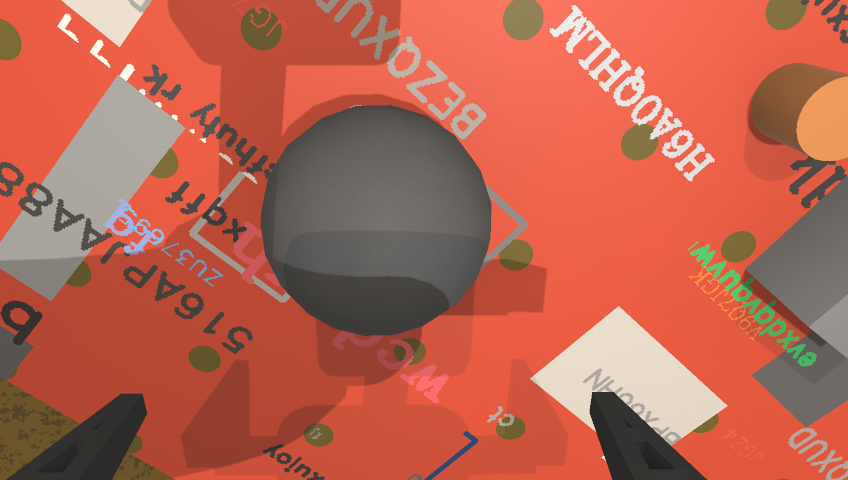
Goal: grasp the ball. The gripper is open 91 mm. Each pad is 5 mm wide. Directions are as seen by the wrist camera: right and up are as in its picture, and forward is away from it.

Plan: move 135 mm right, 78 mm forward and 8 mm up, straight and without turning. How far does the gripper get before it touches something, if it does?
About 103 mm

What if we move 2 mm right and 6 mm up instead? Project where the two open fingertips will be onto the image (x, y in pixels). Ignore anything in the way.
(154, 373) and (601, 372)

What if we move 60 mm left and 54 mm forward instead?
(28, 353) and (337, 352)
